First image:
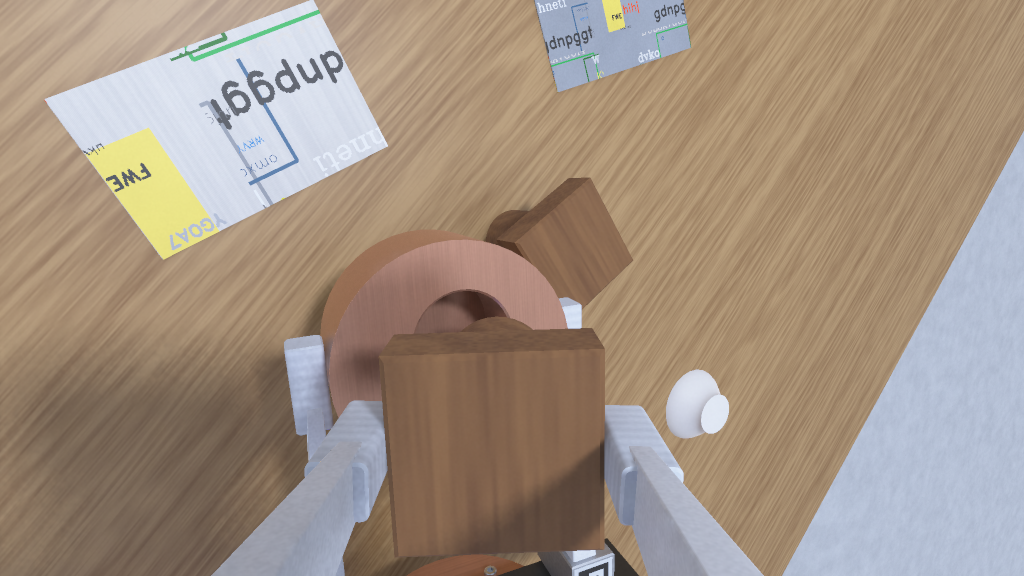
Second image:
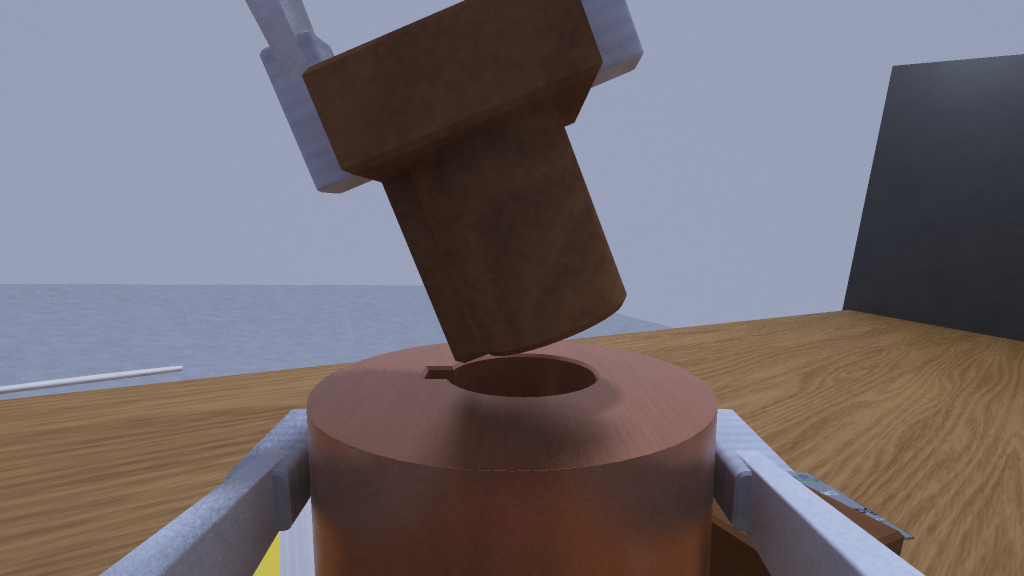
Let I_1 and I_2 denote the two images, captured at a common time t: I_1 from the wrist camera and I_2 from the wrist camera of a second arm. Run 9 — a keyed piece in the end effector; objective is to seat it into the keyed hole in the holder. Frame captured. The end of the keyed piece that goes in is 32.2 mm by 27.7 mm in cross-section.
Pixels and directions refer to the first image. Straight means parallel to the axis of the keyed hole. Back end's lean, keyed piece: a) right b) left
b

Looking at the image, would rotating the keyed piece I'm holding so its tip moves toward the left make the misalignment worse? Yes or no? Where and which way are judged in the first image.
No

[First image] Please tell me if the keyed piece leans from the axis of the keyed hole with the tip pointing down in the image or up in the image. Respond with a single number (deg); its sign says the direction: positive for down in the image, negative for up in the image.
0

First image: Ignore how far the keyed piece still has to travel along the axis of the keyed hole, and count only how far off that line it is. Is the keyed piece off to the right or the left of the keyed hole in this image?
The right

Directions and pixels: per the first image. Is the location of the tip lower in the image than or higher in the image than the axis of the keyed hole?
Lower

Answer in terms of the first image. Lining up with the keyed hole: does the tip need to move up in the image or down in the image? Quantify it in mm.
Up, 4.9 mm

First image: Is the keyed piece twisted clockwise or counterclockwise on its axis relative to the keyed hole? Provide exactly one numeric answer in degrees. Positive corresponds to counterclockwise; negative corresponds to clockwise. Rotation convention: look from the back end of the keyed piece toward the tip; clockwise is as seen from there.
-1
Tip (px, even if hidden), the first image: (498, 366)
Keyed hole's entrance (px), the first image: (464, 340)
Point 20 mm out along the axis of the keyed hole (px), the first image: (489, 362)
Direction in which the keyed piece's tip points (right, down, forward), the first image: [-0.02, -0.19, 0.98]
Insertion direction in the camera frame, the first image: [-0.38, -0.17, 0.91]
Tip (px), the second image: (554, 326)
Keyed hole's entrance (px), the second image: (522, 372)
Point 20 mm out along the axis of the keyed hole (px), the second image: (522, 267)
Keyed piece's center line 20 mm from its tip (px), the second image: (513, 221)
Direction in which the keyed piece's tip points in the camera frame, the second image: [0.37, 0.93, 0.10]
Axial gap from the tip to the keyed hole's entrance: 10.0 mm
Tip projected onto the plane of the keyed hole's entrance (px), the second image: (554, 380)
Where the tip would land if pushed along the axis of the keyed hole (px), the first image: (485, 355)
